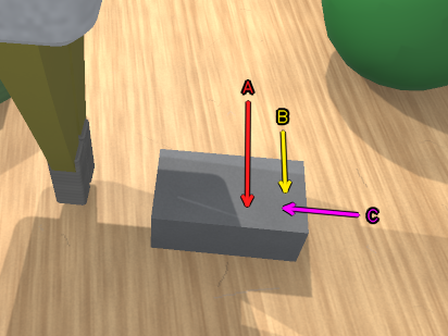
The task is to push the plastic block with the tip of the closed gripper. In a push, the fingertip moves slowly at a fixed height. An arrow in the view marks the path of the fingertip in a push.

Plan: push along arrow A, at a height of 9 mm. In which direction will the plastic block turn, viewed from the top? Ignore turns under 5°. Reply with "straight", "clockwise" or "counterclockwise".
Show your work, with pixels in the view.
The push goes from (248, 102) to (247, 205).
In the view, it goes mostly down.
The center of mass is at (227, 204).
The push's line passes right of the center of mass.
Pushing down, right of the center of mass, turns it clockwise.
Answer: clockwise
